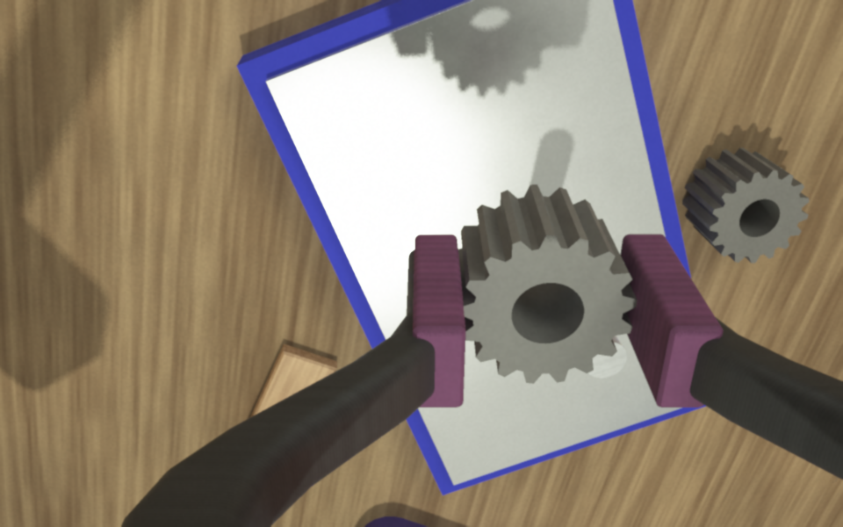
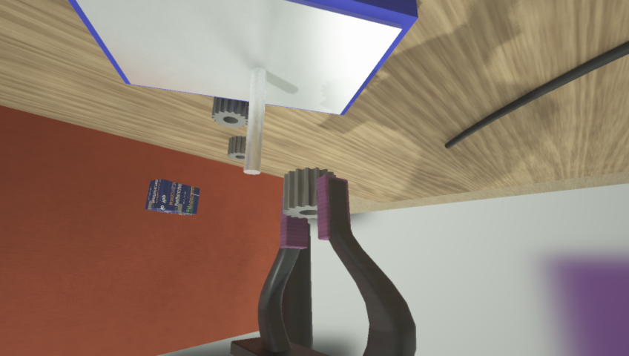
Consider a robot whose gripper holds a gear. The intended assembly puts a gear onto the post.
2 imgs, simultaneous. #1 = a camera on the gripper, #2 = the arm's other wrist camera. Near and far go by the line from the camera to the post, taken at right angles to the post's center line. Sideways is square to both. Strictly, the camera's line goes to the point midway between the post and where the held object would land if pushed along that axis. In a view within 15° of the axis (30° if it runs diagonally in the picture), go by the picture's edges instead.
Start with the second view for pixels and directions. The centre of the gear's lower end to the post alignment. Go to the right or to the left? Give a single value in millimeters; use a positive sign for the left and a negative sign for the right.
27.0

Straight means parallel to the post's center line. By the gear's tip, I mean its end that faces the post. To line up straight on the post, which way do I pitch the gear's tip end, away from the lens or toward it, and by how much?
Toward the lens, 6°

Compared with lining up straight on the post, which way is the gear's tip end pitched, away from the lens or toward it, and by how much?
Away from the lens, 6°

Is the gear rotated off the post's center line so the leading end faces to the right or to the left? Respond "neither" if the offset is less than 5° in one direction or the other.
neither
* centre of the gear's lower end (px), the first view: [532, 255]
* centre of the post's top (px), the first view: [605, 360]
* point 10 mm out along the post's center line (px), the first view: [624, 394]
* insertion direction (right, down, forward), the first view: [-0.09, -0.46, 0.88]
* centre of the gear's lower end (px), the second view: [310, 177]
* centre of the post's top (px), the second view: [252, 172]
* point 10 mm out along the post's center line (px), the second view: [250, 193]
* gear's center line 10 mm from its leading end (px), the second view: [310, 198]
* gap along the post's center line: 2.3 mm
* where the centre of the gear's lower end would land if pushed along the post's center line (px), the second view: [310, 172]
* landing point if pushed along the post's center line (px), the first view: [528, 249]

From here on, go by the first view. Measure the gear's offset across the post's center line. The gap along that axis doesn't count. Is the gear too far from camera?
No
